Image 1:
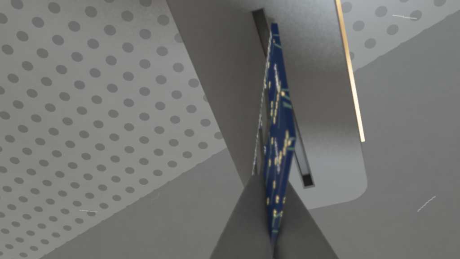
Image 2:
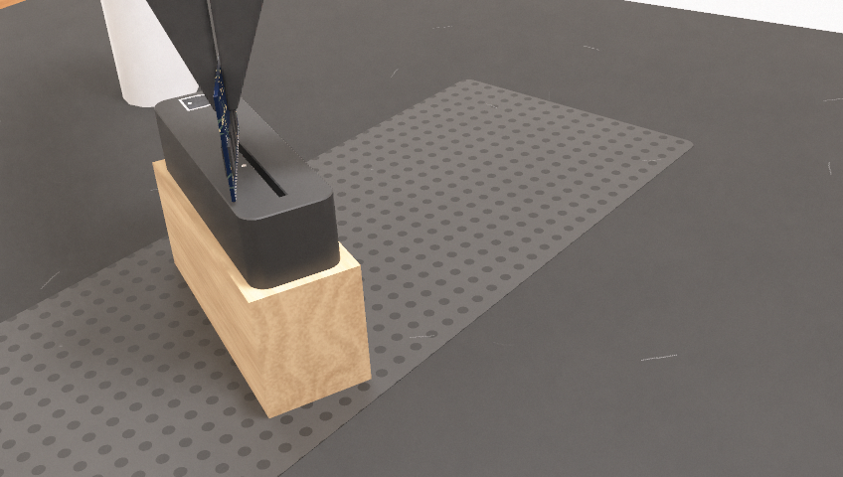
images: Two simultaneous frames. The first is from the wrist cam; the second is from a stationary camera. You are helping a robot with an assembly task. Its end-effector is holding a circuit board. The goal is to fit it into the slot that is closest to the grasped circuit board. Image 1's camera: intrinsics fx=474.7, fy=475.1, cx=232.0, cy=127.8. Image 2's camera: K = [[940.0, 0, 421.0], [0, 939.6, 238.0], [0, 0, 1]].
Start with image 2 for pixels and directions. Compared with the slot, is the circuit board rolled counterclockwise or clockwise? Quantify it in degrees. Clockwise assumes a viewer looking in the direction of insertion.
21 degrees clockwise
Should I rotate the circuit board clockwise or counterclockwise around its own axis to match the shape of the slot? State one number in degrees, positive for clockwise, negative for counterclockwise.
-21
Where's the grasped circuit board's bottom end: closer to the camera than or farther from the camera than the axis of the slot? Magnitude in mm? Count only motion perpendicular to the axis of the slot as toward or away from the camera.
2.7 mm closer
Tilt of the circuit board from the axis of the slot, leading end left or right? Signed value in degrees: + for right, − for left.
0
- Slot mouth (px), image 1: (286, 111)
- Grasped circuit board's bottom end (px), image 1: (261, 123)
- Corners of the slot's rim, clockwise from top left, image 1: (251, 12), (263, 9), (313, 186), (304, 187)
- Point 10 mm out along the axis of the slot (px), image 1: (290, 131)
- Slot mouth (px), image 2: (254, 163)
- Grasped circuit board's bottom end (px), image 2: (236, 164)
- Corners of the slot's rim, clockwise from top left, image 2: (225, 135), (232, 134), (286, 194), (279, 196)
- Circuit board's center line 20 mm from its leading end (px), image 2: (229, 123)
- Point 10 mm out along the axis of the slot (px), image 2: (251, 143)
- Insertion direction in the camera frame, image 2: [0.04, 0.84, 0.53]
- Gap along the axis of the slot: 2.1 mm
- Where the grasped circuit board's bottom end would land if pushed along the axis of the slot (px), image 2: (236, 168)
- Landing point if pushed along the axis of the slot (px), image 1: (260, 119)
